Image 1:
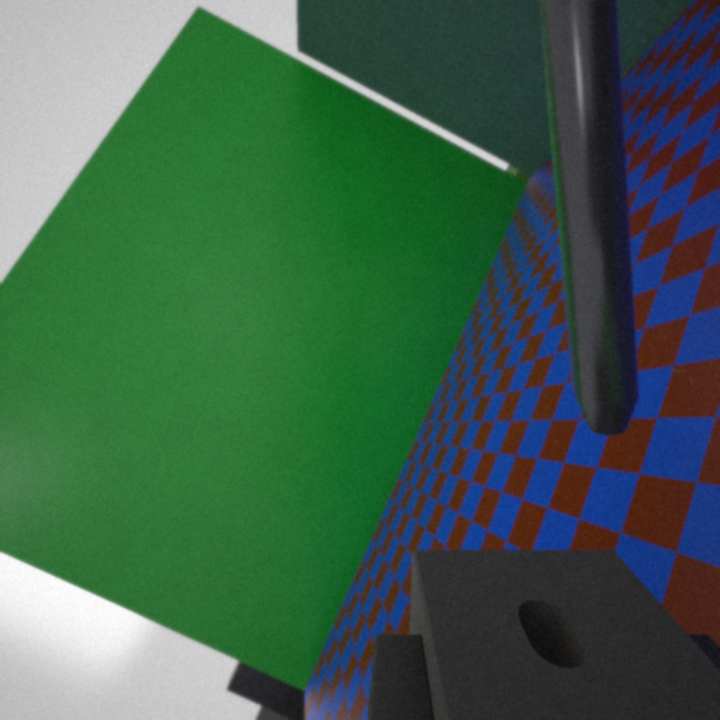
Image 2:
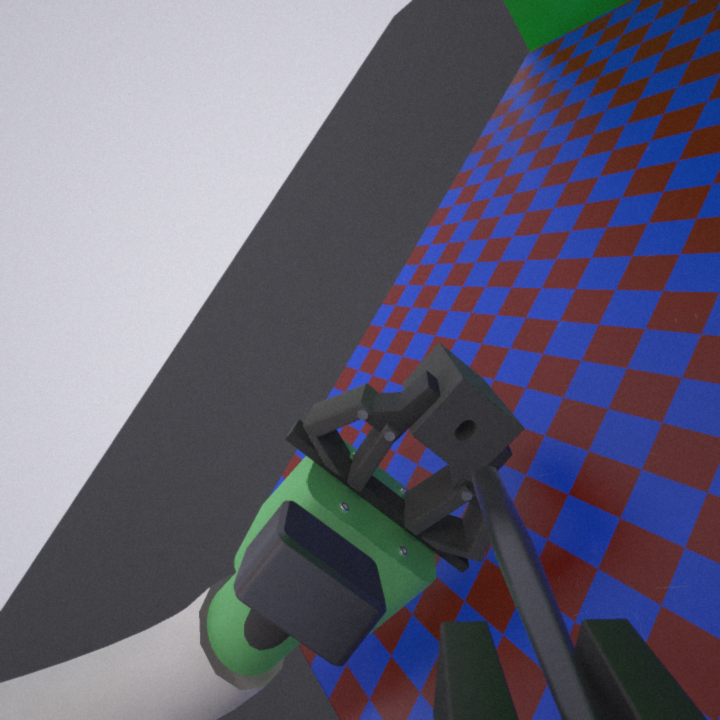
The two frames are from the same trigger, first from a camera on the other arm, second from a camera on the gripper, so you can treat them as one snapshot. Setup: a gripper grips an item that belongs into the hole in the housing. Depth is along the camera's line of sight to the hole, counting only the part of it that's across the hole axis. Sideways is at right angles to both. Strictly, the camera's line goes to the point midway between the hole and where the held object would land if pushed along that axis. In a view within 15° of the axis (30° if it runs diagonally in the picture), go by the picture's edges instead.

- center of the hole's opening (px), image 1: (550,630)
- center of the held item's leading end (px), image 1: (605,425)
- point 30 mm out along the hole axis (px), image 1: (578,416)
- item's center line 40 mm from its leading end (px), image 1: (577,26)
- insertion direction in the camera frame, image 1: [0.00, 0.97, 0.23]
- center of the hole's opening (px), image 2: (465,430)
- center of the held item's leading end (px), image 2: (483,472)
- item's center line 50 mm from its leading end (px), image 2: (514,550)
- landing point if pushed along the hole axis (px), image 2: (466,436)
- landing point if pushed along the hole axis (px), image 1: (574,643)
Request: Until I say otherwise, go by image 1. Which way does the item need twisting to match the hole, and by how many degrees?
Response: Counterclockwise, 20°
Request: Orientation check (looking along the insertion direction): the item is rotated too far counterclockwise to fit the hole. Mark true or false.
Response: False
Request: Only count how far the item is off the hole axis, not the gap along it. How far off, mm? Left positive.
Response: -2.8 mm
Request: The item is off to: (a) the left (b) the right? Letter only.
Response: b
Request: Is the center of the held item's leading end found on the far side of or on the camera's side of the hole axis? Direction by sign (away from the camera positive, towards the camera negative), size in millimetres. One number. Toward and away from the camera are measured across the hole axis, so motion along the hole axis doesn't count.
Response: -0.4
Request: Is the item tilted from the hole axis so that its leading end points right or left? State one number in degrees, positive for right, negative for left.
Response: 10
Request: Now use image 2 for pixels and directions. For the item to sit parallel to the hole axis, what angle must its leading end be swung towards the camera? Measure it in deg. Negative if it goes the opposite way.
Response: 10
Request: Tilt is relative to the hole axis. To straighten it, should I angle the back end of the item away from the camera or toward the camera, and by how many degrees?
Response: Away from the camera, 10 degrees
